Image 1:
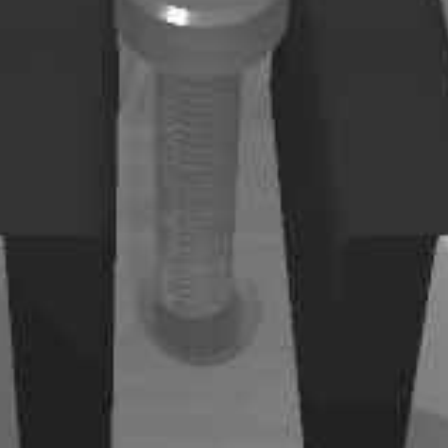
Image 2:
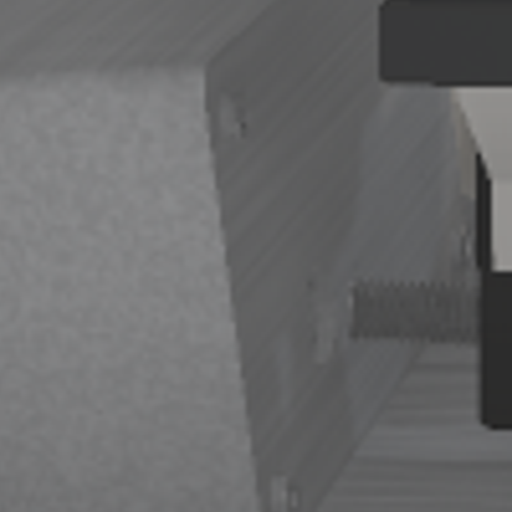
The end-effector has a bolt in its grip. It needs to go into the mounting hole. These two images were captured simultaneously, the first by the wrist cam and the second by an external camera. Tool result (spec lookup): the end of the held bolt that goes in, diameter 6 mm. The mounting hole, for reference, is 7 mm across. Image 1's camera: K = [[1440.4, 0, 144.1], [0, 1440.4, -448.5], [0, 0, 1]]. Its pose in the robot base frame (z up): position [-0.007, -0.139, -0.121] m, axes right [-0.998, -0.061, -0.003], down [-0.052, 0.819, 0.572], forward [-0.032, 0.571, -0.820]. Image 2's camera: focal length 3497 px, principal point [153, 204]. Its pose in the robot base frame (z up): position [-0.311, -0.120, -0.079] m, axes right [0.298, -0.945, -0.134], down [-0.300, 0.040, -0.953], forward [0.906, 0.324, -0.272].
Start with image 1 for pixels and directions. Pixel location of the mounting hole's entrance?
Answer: [199, 302]

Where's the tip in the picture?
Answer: [193, 282]

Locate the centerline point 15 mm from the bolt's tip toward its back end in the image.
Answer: [196, 148]

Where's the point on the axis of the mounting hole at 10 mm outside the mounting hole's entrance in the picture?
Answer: [210, 230]

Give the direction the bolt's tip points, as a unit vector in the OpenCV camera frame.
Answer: [0.00, 0.87, 0.49]

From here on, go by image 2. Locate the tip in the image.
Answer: [351, 310]

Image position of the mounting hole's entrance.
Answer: [320, 313]

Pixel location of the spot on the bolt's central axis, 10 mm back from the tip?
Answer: [459, 315]

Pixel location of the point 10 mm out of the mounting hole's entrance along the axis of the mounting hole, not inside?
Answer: [426, 310]

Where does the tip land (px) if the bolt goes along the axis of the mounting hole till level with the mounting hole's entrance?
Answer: [322, 311]

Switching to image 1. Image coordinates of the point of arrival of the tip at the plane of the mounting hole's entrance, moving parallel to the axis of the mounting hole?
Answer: [190, 302]

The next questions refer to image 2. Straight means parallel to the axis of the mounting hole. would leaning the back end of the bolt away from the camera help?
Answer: no

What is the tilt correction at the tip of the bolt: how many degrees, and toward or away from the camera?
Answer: 5° away from the camera

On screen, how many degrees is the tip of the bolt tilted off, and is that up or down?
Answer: 4°, up

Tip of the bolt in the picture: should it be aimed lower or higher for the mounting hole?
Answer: lower

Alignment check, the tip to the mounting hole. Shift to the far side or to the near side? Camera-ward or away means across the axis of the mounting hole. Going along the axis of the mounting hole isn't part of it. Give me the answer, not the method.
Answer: near side

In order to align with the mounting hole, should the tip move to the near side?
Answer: yes

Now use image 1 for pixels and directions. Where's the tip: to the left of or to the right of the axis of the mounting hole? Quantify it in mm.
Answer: 1 mm left
